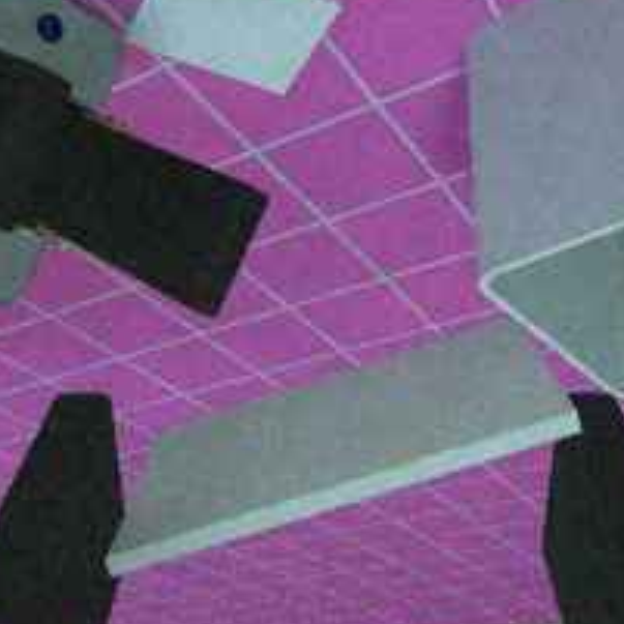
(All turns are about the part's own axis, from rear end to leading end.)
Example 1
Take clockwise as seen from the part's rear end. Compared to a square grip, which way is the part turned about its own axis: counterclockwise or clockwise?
Counterclockwise
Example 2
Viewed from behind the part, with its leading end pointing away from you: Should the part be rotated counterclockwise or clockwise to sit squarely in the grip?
Clockwise
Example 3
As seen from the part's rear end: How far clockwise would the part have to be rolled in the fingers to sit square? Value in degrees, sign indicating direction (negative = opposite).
19
